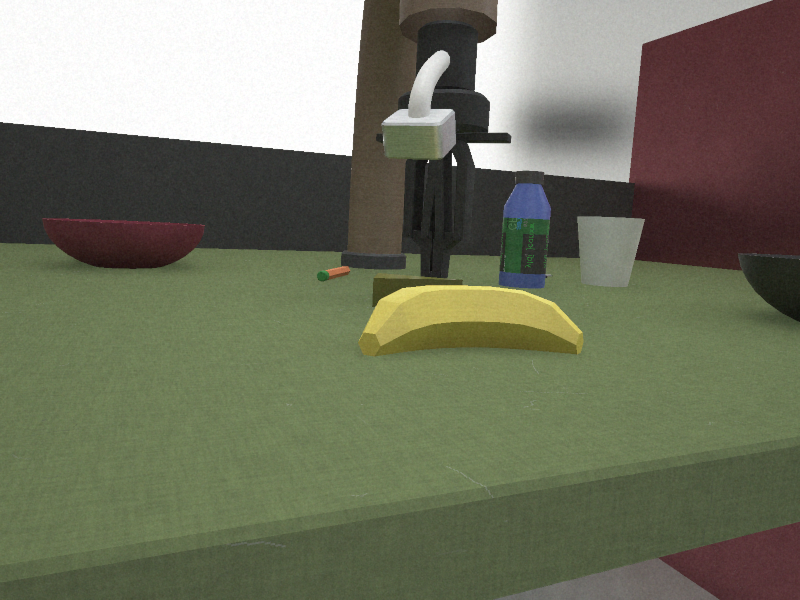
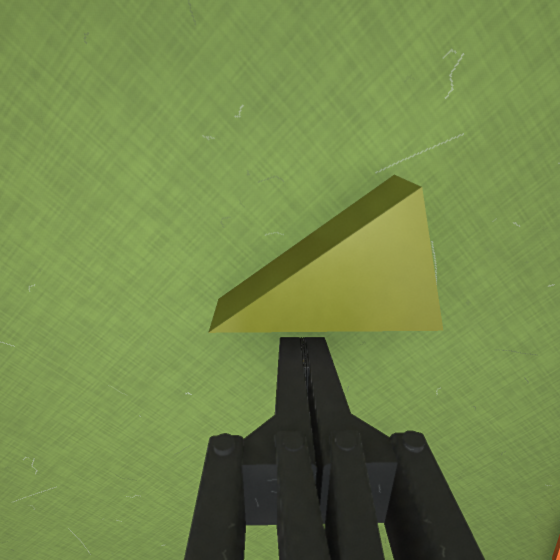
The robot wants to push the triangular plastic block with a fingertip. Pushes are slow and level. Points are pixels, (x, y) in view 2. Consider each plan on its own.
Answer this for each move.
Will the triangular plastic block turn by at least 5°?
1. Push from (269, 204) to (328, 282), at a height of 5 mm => Yes.
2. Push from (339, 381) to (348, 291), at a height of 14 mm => No.
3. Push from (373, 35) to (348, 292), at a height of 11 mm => Yes.
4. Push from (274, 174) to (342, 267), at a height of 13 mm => No.
